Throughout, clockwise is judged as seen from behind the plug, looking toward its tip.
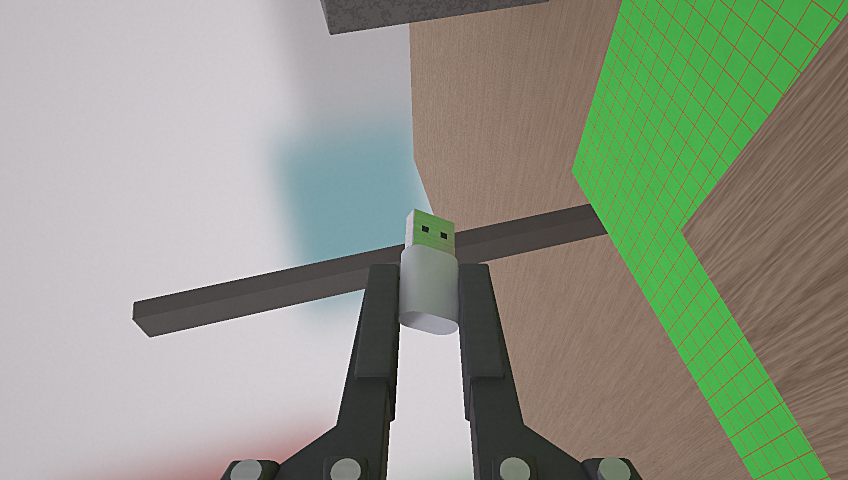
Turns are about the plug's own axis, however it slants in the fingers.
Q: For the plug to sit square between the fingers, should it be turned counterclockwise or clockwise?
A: counterclockwise
